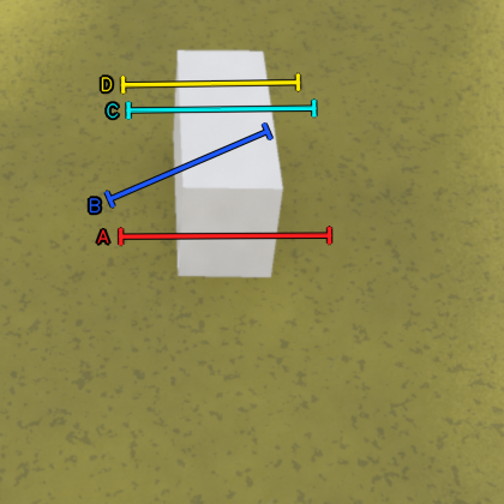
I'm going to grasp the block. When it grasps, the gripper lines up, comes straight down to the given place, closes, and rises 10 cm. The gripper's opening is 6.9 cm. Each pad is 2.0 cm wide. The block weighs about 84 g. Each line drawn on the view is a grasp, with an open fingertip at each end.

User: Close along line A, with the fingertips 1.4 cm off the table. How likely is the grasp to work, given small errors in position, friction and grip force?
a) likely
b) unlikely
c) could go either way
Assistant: a
